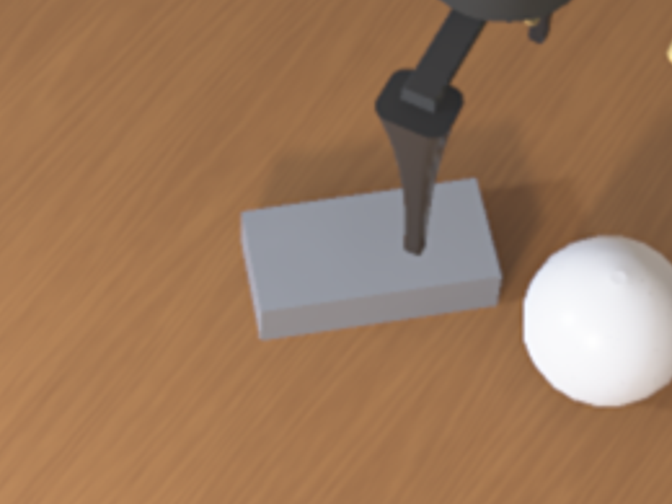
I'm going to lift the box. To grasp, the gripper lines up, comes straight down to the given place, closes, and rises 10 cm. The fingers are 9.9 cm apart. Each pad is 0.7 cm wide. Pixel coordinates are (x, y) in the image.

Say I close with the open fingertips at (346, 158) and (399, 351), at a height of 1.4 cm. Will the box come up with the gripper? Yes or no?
Yes
